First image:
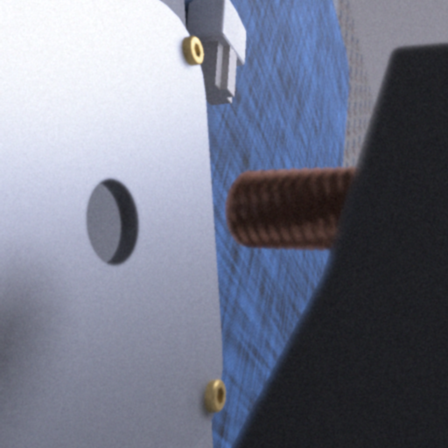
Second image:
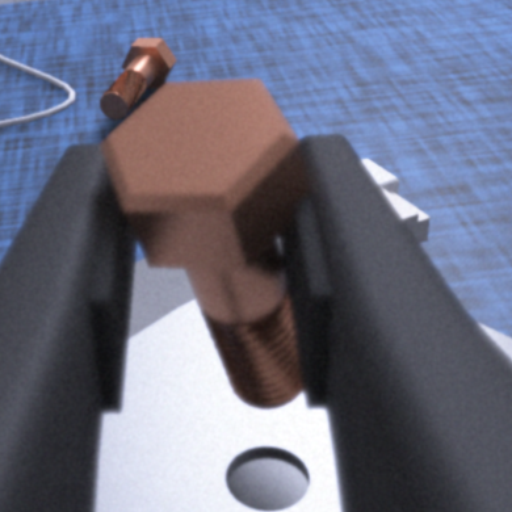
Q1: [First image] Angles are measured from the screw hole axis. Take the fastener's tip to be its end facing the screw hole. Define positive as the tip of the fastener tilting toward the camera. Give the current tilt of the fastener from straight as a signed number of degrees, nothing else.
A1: -19
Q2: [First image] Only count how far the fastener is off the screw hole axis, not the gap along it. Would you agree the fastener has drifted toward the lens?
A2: No
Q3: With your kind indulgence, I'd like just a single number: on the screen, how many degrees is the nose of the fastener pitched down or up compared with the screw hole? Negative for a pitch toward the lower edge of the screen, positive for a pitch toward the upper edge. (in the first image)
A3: +4°
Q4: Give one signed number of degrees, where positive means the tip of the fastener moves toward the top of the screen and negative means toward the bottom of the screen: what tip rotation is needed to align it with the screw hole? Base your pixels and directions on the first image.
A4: -4
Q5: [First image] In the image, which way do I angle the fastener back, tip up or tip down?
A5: Tip down
